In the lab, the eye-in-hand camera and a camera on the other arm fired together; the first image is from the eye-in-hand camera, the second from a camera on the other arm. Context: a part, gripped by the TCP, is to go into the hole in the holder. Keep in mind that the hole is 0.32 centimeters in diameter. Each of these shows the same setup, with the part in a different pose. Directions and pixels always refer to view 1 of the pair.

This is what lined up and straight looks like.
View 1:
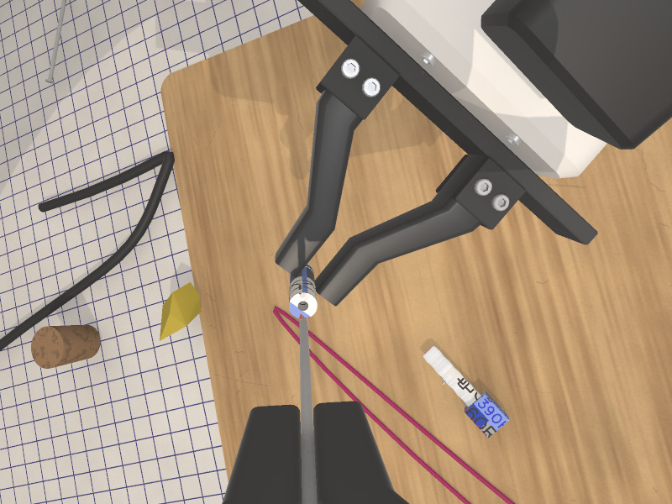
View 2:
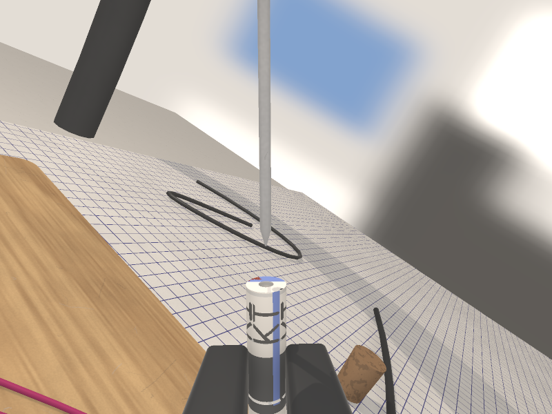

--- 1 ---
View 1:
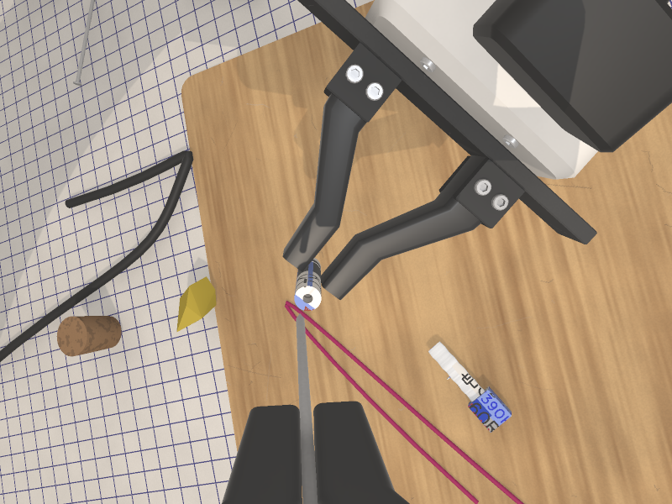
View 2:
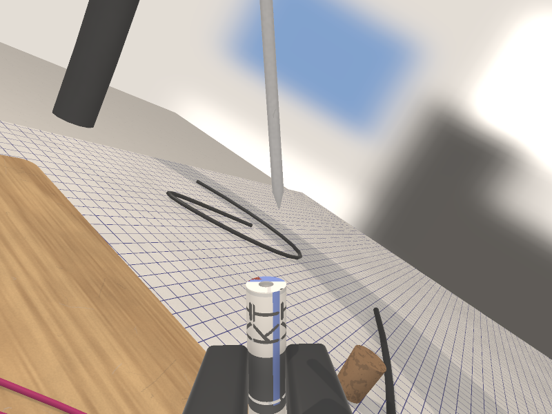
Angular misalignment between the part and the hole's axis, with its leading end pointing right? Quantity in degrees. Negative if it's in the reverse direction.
-4

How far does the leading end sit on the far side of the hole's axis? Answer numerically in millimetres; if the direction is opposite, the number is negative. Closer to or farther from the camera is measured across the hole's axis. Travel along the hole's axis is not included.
-2

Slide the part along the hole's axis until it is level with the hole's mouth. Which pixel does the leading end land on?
x=301, y=292

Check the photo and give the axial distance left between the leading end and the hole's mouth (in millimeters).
17 mm

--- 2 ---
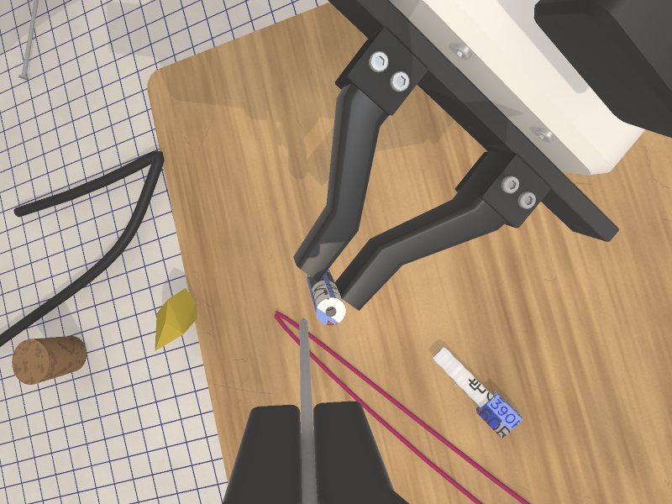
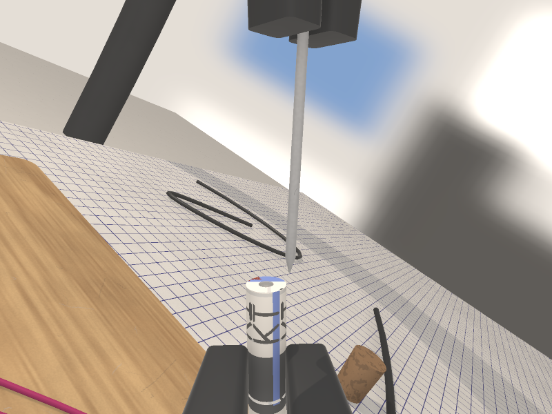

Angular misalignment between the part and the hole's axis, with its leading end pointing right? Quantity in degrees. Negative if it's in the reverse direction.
4

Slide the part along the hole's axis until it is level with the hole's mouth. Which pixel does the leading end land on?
x=303, y=317

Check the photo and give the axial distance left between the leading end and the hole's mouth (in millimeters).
0 mm

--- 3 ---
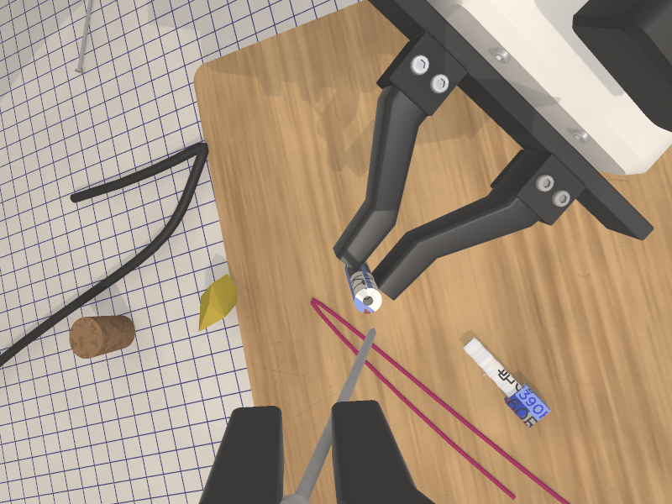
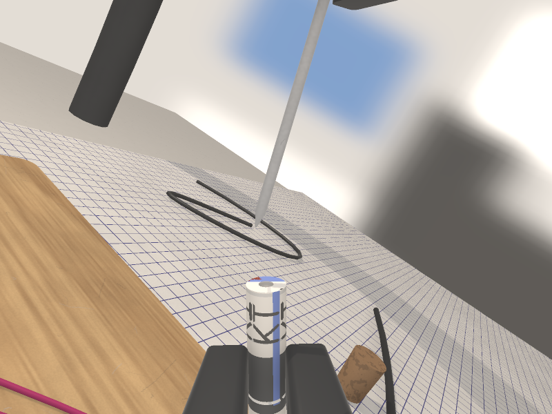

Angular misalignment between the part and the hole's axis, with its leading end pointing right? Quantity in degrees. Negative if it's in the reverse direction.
16

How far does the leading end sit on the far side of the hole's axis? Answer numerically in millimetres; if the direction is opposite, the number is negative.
3

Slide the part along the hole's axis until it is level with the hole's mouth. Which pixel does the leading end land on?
x=368, y=310

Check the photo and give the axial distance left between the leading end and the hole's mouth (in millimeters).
12 mm

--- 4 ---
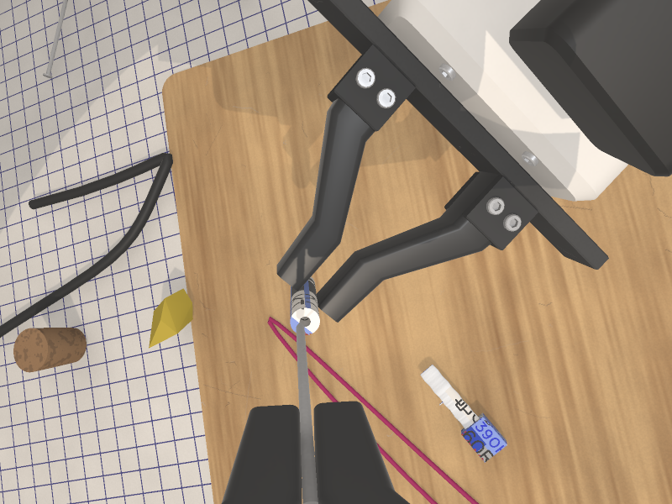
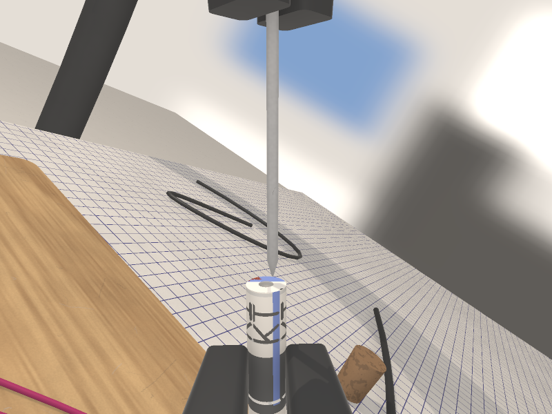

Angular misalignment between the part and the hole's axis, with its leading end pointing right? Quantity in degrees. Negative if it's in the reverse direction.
-1

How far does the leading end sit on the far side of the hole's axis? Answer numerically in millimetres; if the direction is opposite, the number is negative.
0

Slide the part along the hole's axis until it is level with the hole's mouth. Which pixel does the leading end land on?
x=299, y=320

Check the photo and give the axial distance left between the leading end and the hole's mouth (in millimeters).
2 mm

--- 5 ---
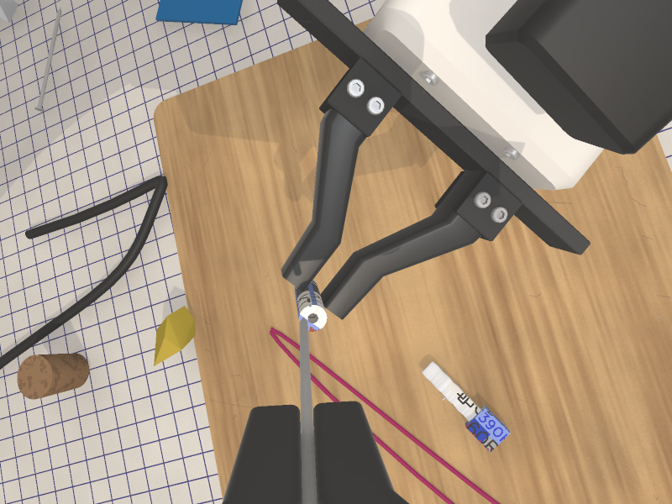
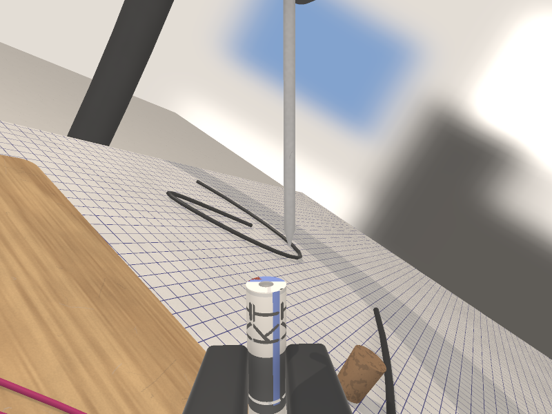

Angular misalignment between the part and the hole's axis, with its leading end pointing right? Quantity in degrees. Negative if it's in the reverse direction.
4

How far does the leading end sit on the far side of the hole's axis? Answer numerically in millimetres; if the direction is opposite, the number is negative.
-4

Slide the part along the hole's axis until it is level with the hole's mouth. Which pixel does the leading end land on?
x=301, y=307

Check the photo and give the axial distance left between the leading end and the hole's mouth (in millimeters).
9 mm
